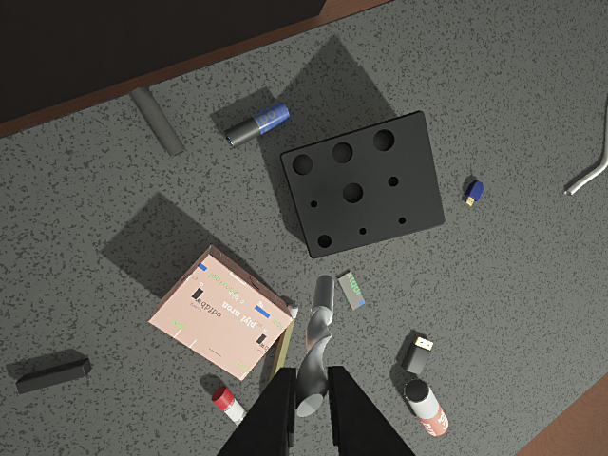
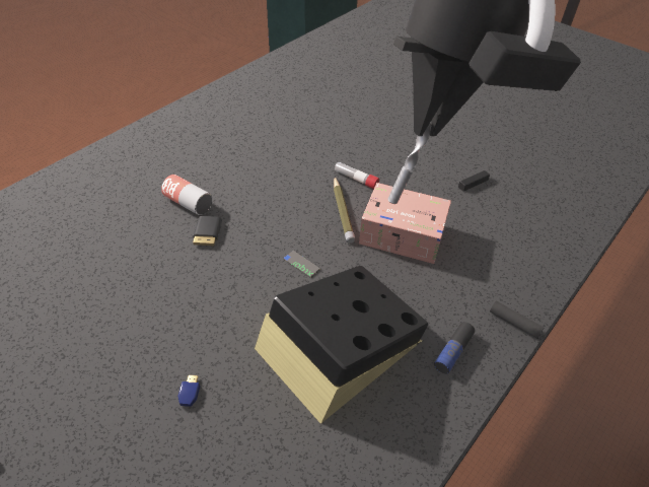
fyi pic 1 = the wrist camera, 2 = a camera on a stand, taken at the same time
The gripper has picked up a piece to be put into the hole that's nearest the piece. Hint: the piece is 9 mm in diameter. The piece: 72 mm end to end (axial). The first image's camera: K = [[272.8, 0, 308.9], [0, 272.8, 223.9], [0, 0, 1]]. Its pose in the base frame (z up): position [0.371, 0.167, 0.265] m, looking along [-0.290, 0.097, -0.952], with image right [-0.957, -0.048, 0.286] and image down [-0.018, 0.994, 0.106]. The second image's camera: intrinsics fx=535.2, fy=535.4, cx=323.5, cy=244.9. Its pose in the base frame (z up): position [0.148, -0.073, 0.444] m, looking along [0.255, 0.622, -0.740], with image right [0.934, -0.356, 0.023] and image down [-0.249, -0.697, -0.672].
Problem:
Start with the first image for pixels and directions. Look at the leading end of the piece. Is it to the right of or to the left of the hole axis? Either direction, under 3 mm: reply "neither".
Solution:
neither

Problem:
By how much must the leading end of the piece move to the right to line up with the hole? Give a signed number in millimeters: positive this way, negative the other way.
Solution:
+0.1

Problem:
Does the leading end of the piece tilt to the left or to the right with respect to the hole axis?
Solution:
right

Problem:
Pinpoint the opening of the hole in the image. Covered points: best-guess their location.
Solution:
(324, 241)

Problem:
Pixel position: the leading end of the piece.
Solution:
(325, 282)

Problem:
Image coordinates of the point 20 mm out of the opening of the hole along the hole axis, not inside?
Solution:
(324, 248)

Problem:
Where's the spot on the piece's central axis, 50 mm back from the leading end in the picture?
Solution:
(317, 347)

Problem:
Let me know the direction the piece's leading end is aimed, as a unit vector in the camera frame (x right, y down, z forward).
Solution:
[0.11, -0.21, 0.97]

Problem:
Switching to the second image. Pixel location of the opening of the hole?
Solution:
(359, 275)

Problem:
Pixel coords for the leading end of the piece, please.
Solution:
(392, 201)

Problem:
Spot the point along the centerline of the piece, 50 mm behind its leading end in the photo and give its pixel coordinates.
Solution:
(417, 148)

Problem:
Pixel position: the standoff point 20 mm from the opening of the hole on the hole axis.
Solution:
(366, 258)

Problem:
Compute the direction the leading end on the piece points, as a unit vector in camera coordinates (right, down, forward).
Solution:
[-0.33, 0.80, 0.50]

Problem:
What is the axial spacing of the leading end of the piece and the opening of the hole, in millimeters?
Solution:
81.3 mm

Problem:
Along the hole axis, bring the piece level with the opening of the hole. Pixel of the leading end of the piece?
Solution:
(360, 276)

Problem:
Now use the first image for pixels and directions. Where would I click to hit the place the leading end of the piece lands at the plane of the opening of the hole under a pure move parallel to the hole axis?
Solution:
(324, 239)
